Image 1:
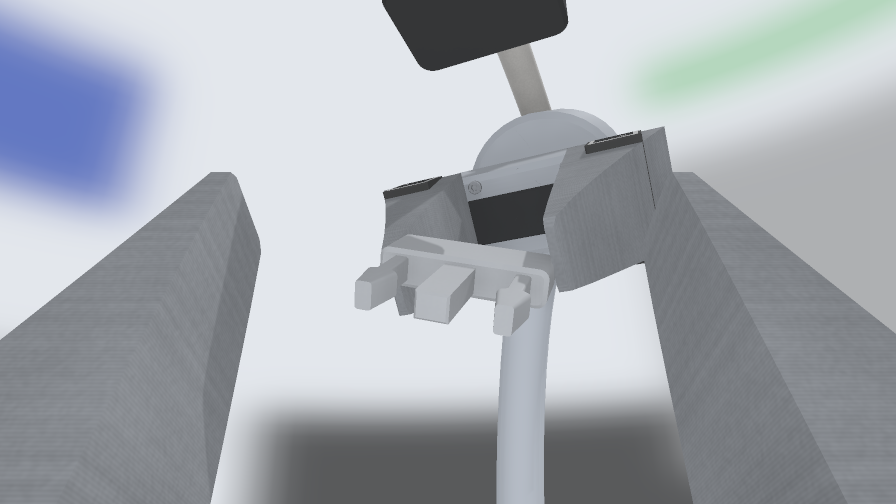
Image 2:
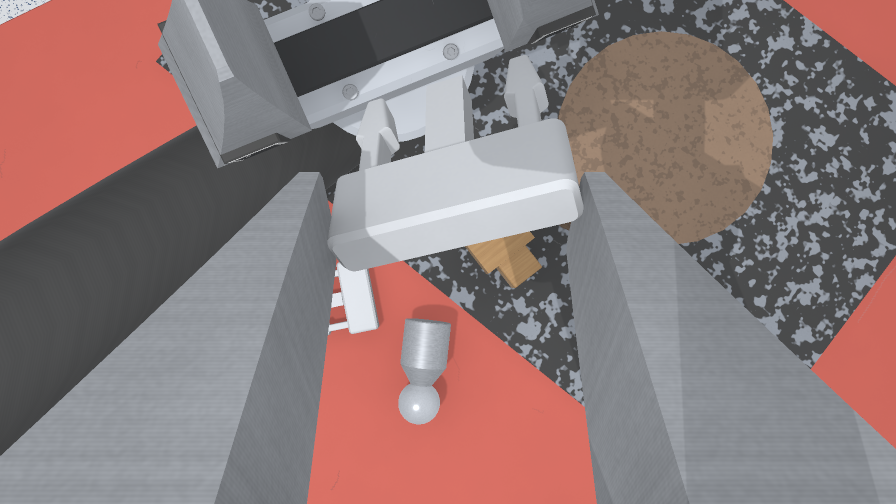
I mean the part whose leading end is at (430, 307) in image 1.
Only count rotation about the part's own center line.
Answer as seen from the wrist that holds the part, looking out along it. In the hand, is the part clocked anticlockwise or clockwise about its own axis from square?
Anticlockwise
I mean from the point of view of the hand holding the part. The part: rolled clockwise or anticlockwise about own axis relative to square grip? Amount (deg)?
Anticlockwise, 19°
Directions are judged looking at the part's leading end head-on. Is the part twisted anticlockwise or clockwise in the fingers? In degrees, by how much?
Clockwise, 19°
